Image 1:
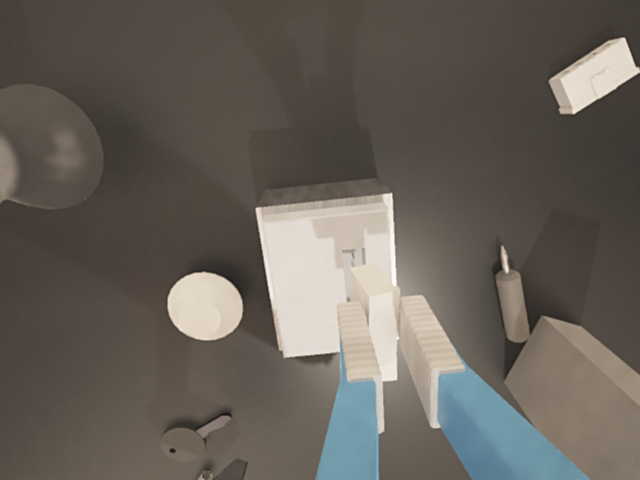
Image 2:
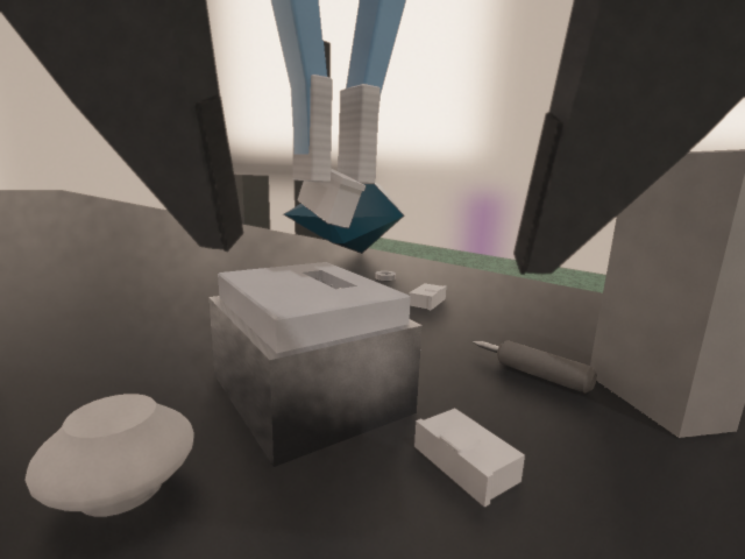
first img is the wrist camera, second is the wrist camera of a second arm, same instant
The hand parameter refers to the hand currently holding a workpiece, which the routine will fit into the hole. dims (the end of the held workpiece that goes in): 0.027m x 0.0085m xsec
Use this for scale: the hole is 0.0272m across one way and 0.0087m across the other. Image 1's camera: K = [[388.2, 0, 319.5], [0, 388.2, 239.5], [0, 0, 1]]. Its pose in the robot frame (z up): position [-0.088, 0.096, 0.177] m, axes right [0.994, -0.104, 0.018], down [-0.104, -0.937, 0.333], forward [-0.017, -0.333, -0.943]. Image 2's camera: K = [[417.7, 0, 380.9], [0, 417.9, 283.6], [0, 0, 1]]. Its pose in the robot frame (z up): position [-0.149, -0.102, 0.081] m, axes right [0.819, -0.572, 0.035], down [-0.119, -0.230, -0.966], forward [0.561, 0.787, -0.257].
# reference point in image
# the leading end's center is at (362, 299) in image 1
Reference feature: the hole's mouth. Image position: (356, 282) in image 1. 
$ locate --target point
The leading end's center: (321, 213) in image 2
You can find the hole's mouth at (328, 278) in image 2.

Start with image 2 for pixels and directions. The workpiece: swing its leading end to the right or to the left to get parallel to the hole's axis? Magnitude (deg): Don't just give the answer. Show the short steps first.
Leading end at (321, 213)
10 mm back along its center line: (330, 187)
If it were straight, that would be at (321, 185)
The difference has a component of 9.0 px to the right
At about 2.83 px/mm, that's 9.0 / 2.83 = 3.2 mm
Its back end leans asin(3.2 / 10) = 19° that way, so its leading end points to the left
=> 19 degrees right
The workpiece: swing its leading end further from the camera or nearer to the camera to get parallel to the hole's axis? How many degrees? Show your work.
If it were straight, the workpiece would be seen about 84° from end-on
It's seen about 81° from end-on
Its back end leans 84 - 81 = 3° nearer to the camera, so its leading end points further from the camera
=> 3 degrees nearer
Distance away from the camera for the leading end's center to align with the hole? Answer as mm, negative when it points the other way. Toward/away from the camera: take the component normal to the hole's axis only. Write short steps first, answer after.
Image 2: leading end at (321, 213), hole at (328, 278)
Image 1: leading end at (362, 299), hole at (356, 282)
Let g be the gap along the axis, d the offset away from image 2's camera, and s the offset to the right in image 2
s ≈ -2.3 mm
In image 2 it looks 23.5 mm out along the axis: 0.97 g + 0.25 d = 23.5
In image 1 it looks 5.8 mm out along the axis: 0.44 g - 0.73 d + 0.52 s = 5.8
Solving: g = 23.1 mm, d = 4.3 mm
=> -4.3
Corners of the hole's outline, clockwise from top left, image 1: (341, 250), (365, 247), (369, 312), (347, 314)
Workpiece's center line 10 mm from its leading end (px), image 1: (375, 319)
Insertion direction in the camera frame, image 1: [-0.02, -0.33, 0.94]
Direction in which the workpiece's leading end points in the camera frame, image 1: [-0.29, -0.48, 0.83]
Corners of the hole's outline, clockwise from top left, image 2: (301, 272), (321, 270), (357, 286), (335, 289)
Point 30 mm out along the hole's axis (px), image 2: (328, 195)
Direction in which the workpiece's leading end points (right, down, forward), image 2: [-0.36, 0.90, 0.26]
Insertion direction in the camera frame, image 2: [-0.03, 0.97, 0.26]
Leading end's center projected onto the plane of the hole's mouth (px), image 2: (321, 275)
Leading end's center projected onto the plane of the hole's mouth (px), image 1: (355, 270)
